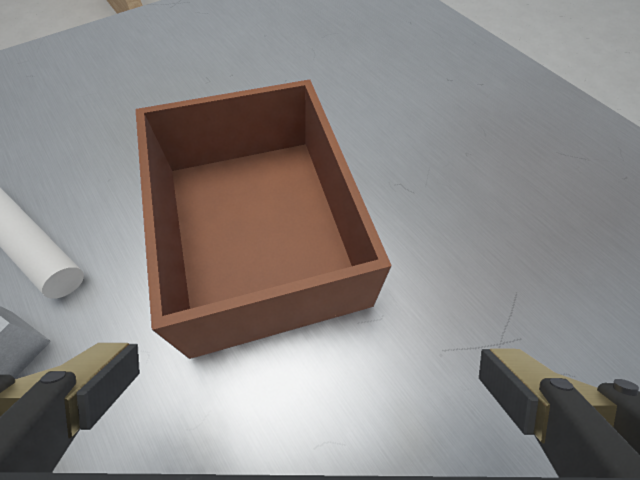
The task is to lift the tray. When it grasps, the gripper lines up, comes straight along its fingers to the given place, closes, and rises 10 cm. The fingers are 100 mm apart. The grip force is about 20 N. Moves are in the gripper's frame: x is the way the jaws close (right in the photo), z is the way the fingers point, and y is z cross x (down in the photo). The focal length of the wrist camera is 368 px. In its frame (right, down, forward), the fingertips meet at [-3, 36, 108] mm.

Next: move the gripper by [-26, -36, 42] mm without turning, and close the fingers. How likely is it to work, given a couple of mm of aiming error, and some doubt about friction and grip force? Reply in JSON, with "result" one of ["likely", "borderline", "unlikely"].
{"result": "unlikely"}

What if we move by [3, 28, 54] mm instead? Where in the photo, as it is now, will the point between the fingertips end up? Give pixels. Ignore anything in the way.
[318, 359]

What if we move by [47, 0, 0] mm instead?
[470, 363]

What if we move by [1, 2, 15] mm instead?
[314, 343]

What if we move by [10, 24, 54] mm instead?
[333, 350]
